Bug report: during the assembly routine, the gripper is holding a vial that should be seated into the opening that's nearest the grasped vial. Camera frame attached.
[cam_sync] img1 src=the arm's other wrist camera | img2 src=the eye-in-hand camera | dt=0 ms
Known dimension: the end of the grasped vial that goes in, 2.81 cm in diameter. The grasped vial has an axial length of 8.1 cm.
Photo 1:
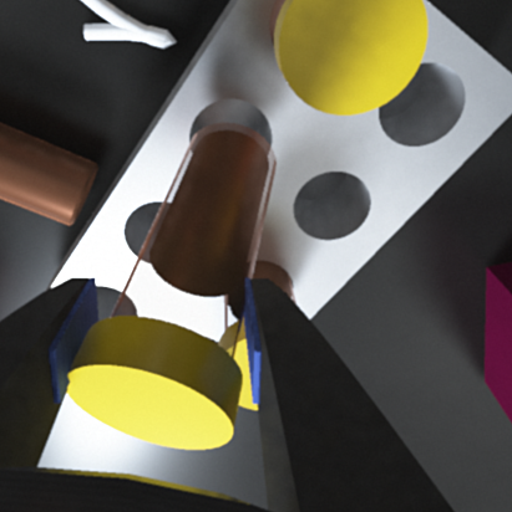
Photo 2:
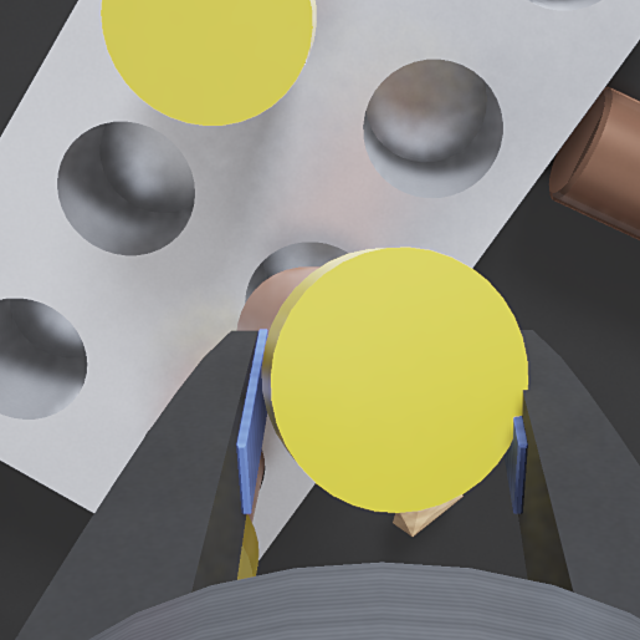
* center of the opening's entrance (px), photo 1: (230, 140)
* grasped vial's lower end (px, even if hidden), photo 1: (232, 158)
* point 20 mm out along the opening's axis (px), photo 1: (232, 160)
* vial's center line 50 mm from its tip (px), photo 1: (189, 285)
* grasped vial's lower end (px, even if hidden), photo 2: (306, 337)
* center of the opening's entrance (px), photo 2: (311, 305)
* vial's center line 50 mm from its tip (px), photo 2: (355, 358)
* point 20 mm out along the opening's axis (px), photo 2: (305, 339)
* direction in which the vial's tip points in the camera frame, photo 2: [-0.22, 0.00, 0.98]
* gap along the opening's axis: 18.4 mm
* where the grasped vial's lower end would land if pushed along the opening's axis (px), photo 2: (311, 305)
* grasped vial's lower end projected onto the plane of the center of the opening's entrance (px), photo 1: (230, 139)

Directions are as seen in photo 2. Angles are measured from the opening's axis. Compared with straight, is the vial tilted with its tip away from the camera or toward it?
It's tilted with its tip away from the camera.

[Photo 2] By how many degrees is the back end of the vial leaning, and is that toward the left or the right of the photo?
9°, toward the right.

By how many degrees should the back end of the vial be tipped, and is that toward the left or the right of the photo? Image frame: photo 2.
9°, toward the left.

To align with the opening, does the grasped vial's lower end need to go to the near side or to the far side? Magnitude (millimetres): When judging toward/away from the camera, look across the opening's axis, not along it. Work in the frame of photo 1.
0.0 mm

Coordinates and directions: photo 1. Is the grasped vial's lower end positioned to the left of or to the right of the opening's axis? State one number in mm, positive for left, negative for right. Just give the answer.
0.0
